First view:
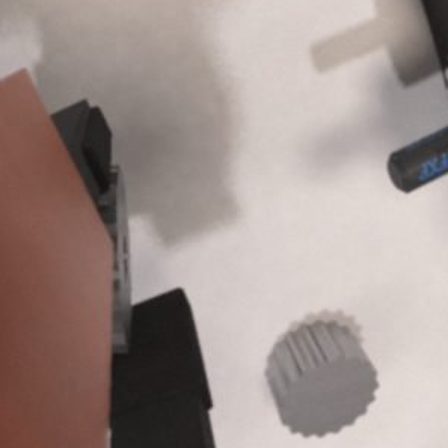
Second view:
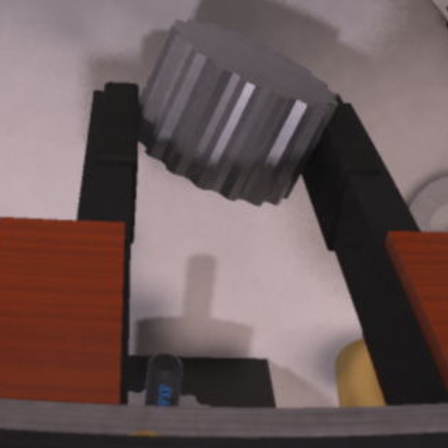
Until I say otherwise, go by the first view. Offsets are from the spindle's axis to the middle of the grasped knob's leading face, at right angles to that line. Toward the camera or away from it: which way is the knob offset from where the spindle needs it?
Toward

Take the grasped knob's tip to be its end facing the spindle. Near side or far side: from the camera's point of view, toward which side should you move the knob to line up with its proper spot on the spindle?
Far side

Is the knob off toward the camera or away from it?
toward

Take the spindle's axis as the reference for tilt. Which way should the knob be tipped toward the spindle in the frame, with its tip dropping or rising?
rising

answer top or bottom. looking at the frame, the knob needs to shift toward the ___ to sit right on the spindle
bottom

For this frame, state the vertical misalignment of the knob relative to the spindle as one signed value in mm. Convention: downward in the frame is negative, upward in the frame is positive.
+6 mm

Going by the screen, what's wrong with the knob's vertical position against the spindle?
It's high

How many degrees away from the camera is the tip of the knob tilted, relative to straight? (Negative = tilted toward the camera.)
6°
